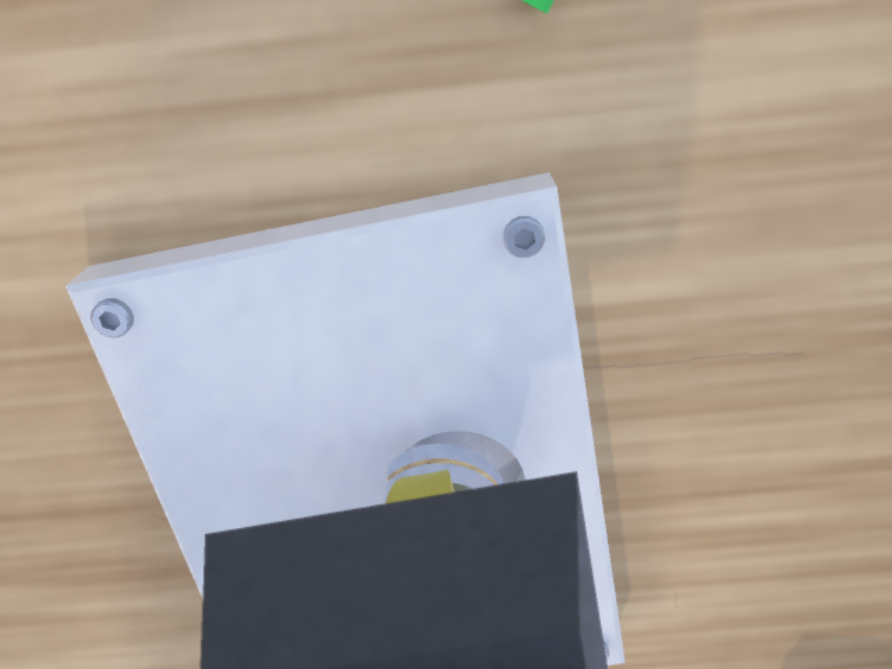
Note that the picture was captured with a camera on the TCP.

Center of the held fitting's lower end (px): (439, 497)
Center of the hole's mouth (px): (457, 489)
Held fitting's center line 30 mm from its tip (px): (439, 649)
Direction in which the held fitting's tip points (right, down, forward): [0.00, -0.43, 0.90]
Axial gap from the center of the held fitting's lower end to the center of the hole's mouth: 4.5 mm
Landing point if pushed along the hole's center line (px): (439, 480)
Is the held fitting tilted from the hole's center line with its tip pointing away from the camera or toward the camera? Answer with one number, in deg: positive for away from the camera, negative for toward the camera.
0
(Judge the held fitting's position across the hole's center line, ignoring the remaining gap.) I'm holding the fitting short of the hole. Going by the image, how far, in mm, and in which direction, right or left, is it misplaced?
2.8 mm, left
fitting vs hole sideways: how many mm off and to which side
2.8 mm, left
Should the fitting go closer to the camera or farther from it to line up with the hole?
Farther
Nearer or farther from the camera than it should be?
nearer
